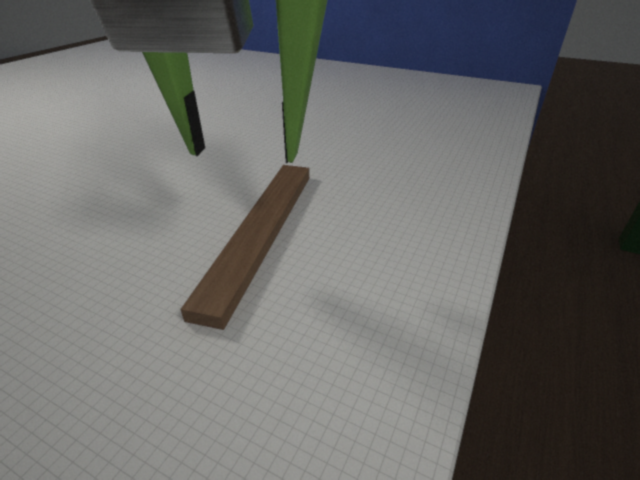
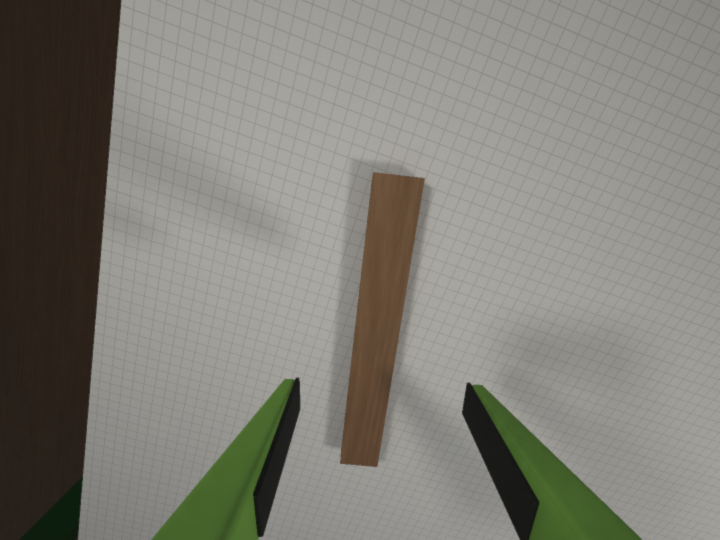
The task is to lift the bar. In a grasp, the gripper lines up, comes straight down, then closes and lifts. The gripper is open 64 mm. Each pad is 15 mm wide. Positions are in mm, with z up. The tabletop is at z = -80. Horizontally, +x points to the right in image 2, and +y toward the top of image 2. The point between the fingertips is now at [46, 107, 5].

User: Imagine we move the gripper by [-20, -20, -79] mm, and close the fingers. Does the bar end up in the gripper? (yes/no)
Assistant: no
